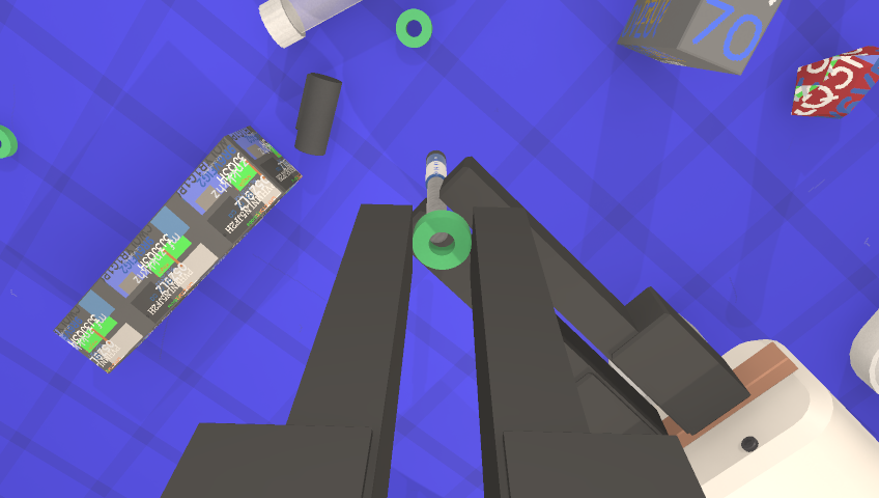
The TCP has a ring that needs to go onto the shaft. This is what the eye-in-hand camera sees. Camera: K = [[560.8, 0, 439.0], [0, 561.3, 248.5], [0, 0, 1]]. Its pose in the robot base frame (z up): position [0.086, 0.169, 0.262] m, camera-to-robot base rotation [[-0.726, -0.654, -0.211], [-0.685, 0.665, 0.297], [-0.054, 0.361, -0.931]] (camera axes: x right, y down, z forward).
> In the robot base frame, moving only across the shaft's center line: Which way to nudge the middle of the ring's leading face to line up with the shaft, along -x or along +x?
+x
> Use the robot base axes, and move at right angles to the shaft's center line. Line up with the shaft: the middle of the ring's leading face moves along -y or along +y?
+y
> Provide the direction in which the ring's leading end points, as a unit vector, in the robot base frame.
[0.11, -0.06, -0.99]
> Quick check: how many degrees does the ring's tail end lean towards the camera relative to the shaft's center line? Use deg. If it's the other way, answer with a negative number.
-4
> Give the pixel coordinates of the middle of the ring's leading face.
(442, 235)
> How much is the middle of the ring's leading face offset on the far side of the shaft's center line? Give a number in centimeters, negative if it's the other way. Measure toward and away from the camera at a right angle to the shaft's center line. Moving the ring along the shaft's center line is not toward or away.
-0.01
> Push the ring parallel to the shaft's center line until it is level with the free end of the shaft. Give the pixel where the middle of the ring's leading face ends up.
(441, 233)
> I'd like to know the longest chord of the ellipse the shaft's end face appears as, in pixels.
17 px
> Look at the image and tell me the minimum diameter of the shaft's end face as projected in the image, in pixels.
15 px
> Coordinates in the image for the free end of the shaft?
(436, 233)
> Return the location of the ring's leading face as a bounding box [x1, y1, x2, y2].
[413, 209, 470, 260]
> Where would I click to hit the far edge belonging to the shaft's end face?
(437, 241)
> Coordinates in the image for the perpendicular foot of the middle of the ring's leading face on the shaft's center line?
(436, 236)
